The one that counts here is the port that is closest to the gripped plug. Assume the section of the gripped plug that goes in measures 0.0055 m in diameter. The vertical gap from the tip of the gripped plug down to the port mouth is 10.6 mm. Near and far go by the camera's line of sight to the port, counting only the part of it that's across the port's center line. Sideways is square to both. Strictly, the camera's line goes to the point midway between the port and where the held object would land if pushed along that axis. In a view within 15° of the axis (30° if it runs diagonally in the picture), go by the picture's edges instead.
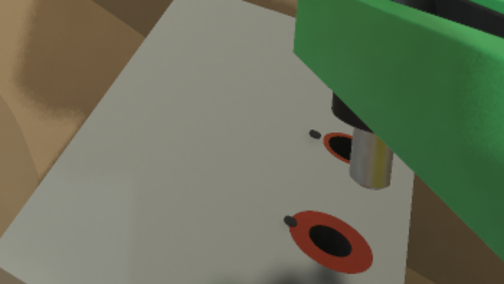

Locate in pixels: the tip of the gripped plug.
x=368, y=183
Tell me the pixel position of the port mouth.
x=330, y=240
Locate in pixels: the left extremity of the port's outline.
x=309, y=229
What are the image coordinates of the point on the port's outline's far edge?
x=334, y=229
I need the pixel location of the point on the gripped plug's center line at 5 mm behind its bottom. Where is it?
x=371, y=153
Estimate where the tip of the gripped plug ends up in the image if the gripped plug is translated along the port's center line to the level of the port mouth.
x=349, y=231
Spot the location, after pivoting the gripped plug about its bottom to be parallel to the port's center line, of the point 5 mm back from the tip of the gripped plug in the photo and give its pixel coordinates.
x=378, y=158
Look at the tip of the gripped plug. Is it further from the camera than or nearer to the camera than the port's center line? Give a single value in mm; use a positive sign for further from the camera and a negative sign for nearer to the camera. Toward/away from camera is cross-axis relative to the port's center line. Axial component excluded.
4
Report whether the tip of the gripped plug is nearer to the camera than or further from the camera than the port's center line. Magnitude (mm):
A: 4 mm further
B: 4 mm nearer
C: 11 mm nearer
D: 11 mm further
A
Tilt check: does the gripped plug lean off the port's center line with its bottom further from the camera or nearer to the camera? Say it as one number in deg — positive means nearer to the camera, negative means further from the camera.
9
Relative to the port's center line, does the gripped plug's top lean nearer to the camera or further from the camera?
Further
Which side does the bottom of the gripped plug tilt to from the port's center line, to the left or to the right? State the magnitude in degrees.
Right, 11 degrees
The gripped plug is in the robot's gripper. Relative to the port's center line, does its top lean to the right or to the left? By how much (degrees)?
Left, 11 degrees
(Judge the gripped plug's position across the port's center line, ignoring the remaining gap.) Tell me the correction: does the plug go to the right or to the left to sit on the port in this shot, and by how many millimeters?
To the left, 2 millimeters
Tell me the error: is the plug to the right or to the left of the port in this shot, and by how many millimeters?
To the right, 2 millimeters
